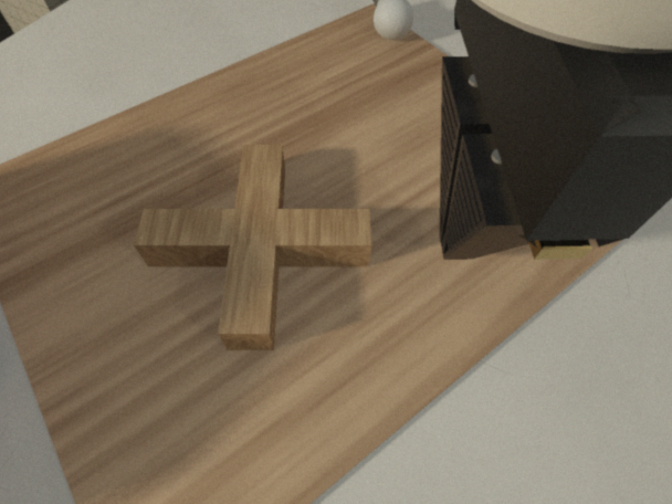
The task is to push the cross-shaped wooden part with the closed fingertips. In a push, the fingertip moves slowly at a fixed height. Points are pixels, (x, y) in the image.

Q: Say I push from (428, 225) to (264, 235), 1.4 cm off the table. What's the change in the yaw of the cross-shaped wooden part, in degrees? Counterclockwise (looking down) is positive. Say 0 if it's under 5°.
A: 0
